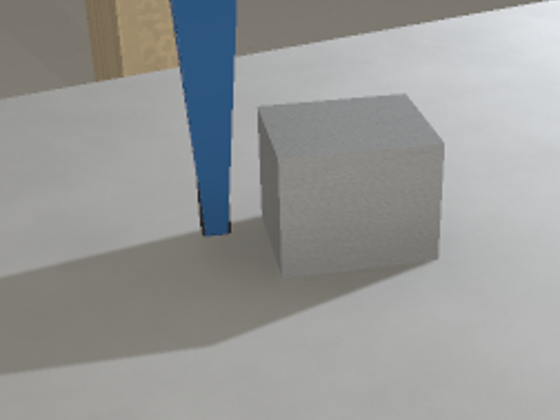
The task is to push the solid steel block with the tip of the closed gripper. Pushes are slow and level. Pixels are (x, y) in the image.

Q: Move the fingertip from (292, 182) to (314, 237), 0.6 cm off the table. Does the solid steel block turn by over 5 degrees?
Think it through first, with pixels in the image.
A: In the image, it goes mostly down.
The center of mass is at (346, 182). Projected to the push's height, it's at (346, 224).
The push's line passes left of the center of mass.
Pushing down, left of the center of mass, turns it counterclockwise.
Answer: Yes.
